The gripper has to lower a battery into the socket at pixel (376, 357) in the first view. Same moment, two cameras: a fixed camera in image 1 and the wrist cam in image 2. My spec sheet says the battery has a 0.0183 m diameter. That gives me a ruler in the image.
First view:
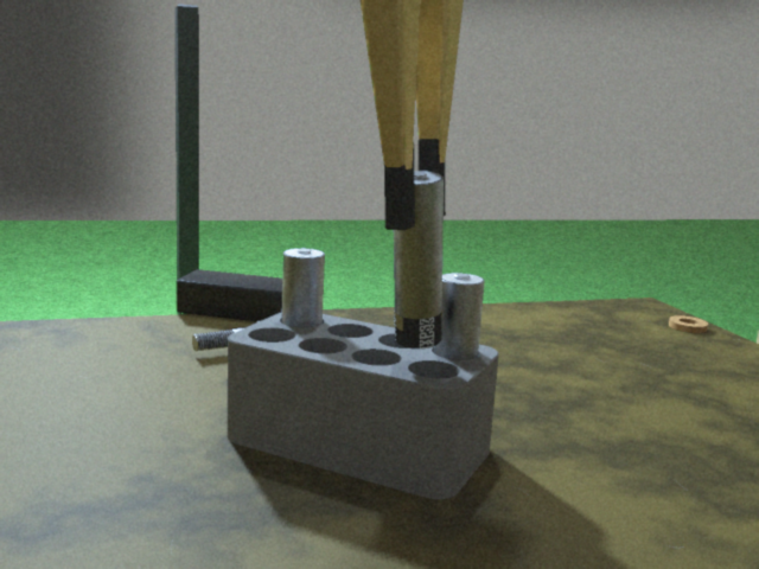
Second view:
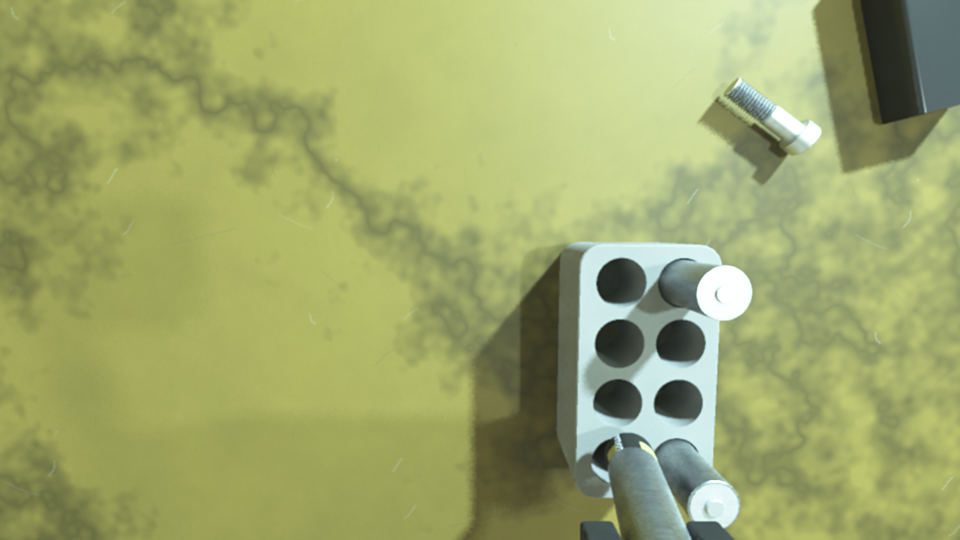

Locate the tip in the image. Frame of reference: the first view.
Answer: (418, 339)

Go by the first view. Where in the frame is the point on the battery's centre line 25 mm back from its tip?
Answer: (418, 280)

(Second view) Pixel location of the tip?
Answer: (628, 454)

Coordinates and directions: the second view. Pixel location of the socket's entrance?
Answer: (617, 403)

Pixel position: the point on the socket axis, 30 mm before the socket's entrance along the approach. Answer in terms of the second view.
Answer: (643, 435)

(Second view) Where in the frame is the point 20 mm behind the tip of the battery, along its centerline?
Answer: (637, 482)

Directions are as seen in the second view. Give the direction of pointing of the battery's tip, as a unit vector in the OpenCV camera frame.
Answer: [0.17, -0.08, 0.98]

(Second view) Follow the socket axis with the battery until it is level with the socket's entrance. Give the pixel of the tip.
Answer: (620, 442)

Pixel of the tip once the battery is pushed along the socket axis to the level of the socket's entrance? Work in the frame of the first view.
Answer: (416, 363)

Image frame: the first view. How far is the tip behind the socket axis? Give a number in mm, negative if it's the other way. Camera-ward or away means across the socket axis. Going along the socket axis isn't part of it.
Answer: -5

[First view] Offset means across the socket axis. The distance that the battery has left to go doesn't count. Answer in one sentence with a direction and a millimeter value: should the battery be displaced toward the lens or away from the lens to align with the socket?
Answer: It should be displaced 5 mm away from the lens.

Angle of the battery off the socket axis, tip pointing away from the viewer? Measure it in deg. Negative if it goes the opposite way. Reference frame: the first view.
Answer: 8.9
